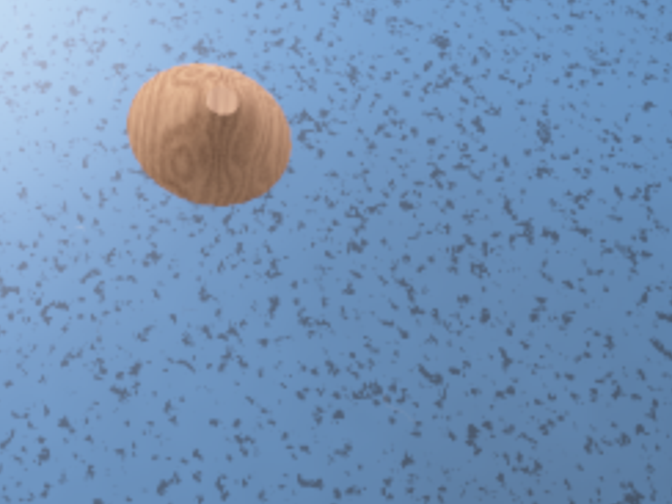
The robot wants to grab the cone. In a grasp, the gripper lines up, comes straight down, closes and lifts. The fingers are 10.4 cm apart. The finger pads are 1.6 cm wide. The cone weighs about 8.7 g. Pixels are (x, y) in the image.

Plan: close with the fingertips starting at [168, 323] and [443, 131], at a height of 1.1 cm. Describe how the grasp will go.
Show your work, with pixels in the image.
Way in: clear.
Between the pads: nothing. They close 2.1 cm to the side of it.
Answer: The fingers miss it, and close on air.
